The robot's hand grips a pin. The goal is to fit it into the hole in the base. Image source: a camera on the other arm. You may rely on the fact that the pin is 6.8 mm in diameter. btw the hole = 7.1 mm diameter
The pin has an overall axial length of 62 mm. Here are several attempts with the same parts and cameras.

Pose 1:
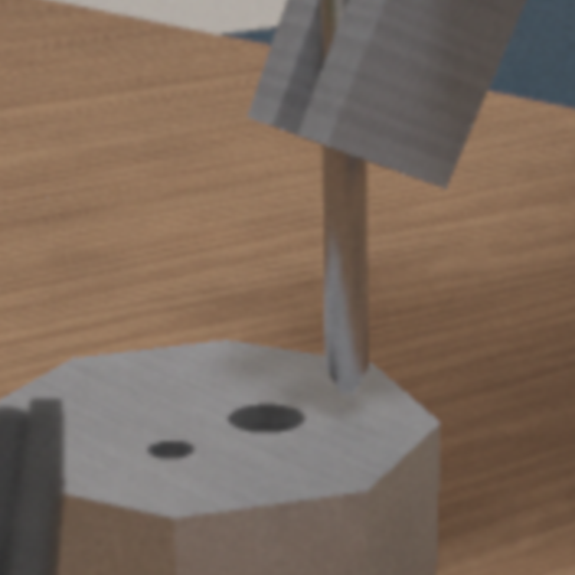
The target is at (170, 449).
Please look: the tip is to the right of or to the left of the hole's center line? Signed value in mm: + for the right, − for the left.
27

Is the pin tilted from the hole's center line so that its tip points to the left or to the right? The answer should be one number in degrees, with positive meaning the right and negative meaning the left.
0

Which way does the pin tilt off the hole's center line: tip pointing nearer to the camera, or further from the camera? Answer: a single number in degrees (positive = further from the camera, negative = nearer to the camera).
-3

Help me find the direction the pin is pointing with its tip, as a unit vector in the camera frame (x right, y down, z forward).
[0.04, 0.97, 0.26]

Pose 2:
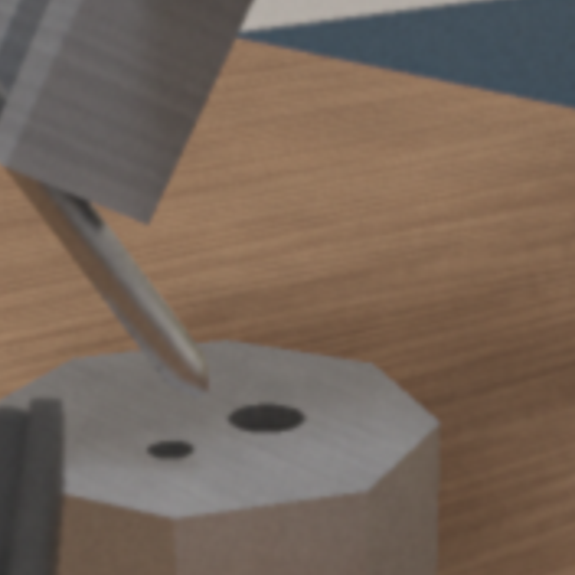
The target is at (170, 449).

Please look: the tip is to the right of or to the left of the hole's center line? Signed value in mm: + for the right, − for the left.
5

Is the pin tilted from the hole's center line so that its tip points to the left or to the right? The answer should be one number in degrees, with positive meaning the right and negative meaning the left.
34

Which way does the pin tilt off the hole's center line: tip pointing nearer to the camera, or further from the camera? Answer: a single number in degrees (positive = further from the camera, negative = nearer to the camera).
-4

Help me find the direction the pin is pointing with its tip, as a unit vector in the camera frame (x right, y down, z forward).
[0.59, 0.79, 0.19]

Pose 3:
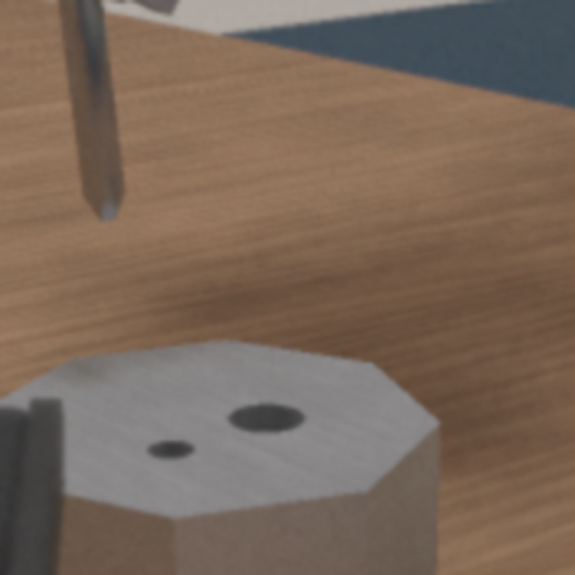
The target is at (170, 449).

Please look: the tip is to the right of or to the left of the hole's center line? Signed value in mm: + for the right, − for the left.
-8

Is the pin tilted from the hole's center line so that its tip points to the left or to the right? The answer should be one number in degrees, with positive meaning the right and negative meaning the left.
5

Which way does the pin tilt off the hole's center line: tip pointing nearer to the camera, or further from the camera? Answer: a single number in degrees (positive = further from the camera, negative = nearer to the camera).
-5

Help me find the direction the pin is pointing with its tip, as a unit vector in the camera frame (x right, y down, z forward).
[0.12, 0.97, 0.22]

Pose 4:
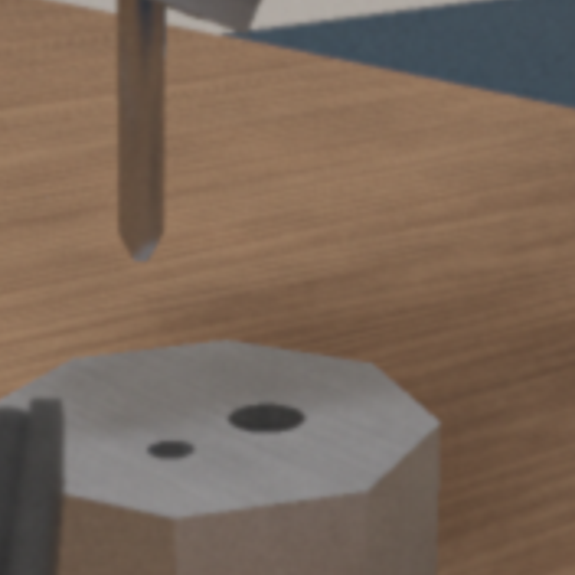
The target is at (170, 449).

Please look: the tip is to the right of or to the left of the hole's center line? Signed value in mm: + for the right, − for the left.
-3

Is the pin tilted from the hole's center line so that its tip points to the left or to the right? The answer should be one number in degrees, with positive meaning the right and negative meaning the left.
-2

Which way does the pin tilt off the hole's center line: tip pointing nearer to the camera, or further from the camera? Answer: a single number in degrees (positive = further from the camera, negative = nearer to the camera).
-1

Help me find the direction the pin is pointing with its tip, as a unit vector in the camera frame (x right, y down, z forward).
[0.00, 0.95, 0.30]

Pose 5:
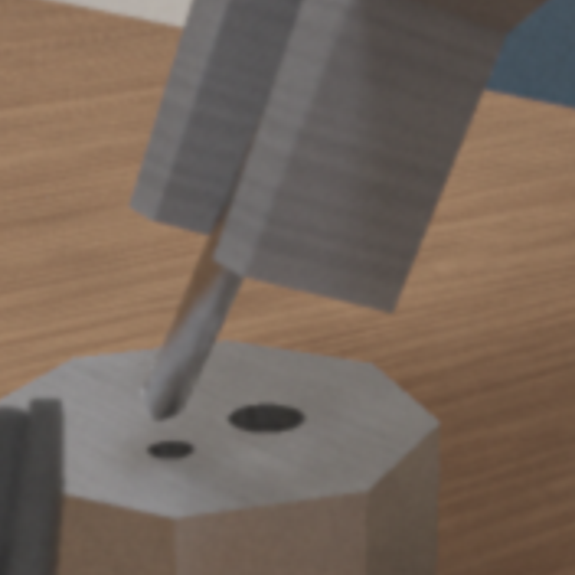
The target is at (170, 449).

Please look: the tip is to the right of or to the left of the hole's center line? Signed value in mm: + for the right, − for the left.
-2

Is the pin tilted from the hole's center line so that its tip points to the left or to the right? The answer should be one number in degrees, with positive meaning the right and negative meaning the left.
-17

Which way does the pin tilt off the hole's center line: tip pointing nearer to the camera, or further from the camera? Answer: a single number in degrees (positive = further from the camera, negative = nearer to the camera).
30

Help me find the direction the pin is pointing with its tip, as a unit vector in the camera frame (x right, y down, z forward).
[-0.26, 0.65, 0.72]
